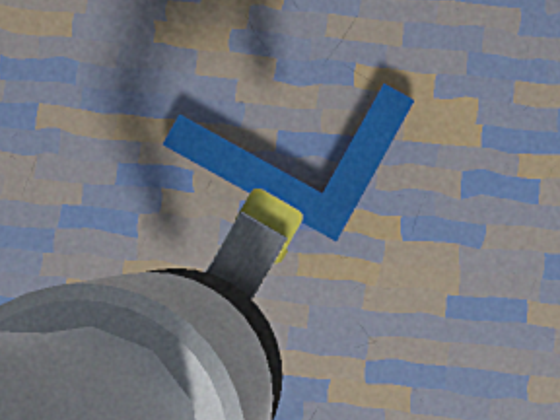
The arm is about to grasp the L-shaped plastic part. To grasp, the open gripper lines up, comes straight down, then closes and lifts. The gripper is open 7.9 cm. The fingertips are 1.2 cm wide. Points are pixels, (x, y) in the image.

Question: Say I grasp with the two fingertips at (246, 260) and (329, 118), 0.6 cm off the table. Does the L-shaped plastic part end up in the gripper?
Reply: Yes.
